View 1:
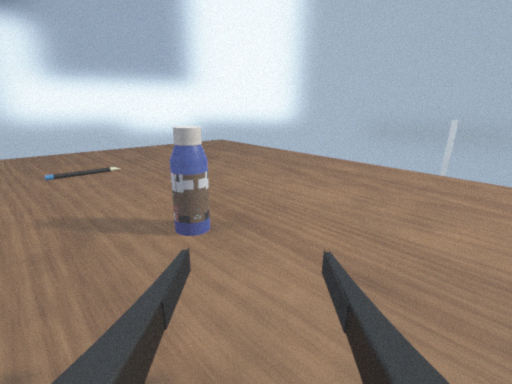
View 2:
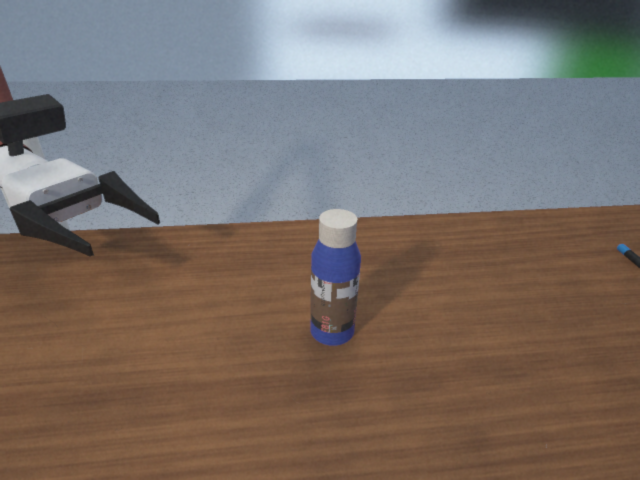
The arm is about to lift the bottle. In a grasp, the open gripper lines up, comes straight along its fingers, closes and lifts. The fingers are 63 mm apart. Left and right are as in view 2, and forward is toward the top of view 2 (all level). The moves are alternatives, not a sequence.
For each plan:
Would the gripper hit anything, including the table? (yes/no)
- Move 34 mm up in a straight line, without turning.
no
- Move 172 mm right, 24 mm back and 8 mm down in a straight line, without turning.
no
